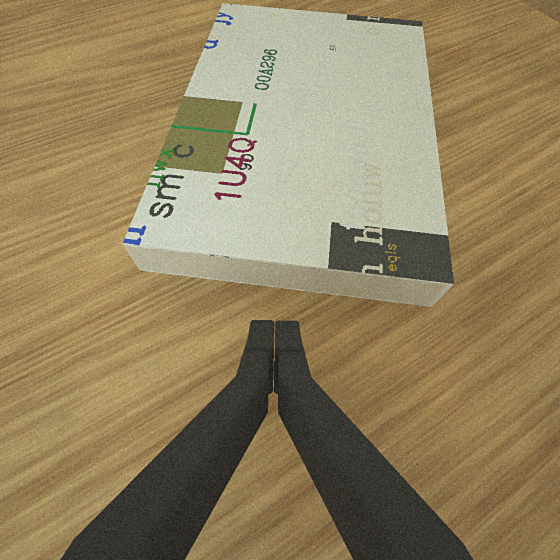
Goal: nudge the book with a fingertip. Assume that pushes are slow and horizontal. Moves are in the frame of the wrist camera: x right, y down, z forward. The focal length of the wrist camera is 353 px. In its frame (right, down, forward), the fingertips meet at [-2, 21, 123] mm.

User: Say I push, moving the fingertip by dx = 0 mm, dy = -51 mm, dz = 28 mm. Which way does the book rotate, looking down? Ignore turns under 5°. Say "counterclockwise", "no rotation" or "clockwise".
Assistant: no rotation

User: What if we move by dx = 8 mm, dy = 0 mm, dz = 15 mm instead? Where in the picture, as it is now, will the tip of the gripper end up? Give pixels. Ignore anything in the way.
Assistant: [294, 334]

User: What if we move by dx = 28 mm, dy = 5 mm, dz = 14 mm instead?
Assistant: [348, 348]

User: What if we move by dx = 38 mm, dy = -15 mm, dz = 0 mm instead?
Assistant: [382, 297]
